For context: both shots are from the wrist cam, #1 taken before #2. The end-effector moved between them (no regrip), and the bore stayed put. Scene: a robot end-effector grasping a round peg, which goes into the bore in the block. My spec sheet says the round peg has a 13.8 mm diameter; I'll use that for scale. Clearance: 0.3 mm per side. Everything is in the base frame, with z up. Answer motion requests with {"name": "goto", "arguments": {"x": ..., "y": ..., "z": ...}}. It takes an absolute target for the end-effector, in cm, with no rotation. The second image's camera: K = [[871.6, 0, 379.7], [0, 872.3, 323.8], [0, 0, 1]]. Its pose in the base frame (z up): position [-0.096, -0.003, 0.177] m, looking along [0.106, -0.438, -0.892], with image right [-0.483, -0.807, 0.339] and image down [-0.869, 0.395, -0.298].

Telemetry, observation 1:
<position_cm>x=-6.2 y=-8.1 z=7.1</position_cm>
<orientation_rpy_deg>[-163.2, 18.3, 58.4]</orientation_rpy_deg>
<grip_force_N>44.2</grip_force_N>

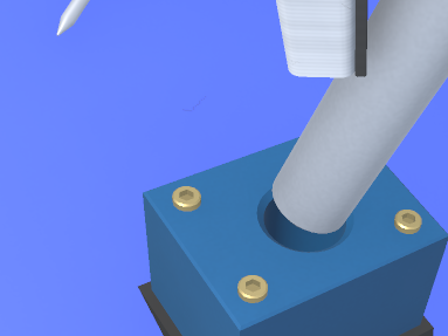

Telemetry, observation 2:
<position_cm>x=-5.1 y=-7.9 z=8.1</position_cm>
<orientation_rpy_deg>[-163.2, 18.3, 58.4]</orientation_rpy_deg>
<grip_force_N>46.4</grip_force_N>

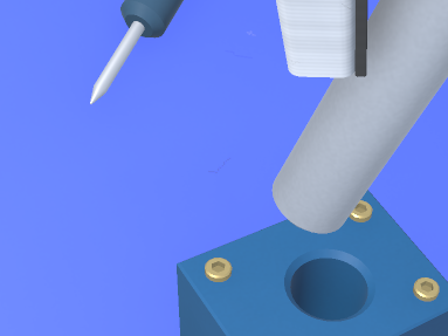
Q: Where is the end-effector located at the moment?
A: x=-5.1 y=-7.9 z=8.1

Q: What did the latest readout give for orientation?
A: [-163.2, 18.3, 58.4]

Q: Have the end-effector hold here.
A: {"name": "goto", "arguments": {"x": -5.1, "y": -7.9, "z": 8.1}}
